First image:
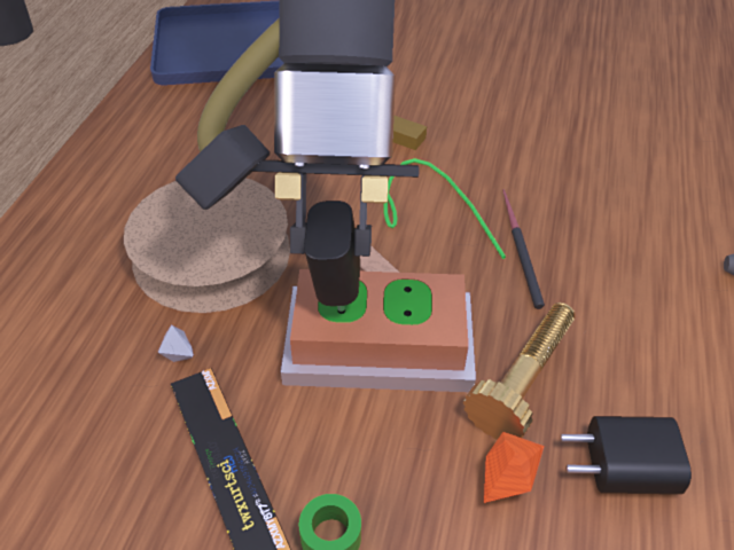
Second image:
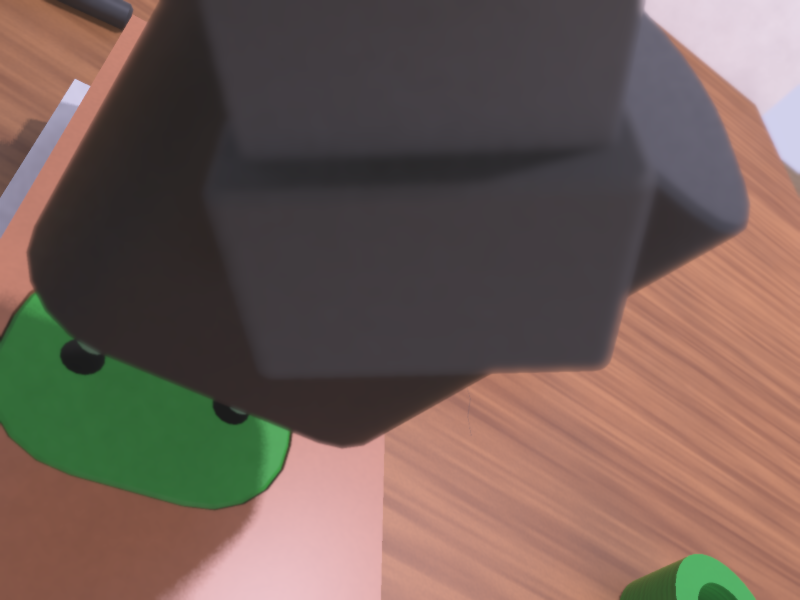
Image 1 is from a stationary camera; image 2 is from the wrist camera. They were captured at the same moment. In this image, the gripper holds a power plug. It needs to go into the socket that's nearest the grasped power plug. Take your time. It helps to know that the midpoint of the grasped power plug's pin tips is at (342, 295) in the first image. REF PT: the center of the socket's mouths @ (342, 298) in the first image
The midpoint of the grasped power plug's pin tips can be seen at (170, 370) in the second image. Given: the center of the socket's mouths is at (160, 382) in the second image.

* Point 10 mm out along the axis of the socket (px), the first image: (342, 287)
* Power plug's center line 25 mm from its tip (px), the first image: (337, 270)
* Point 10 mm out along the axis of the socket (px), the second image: (189, 339)
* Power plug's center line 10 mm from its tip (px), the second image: (207, 335)
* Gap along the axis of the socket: 3.1 mm
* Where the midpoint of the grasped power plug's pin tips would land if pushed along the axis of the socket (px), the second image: (161, 383)
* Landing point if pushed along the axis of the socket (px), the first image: (342, 299)
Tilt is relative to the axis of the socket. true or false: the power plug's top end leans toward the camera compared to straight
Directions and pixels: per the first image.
true
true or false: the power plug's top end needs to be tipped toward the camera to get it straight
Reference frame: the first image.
false
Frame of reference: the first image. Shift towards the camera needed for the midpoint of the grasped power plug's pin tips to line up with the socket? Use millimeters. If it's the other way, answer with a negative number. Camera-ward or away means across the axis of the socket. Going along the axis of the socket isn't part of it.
-0.2
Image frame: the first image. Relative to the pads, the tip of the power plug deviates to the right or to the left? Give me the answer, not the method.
Right
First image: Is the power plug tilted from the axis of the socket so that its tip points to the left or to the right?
Right
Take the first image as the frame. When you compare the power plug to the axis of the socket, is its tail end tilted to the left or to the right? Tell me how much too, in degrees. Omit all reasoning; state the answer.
6° left
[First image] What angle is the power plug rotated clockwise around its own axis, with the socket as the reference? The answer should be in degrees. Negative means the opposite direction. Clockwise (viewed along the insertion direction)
0
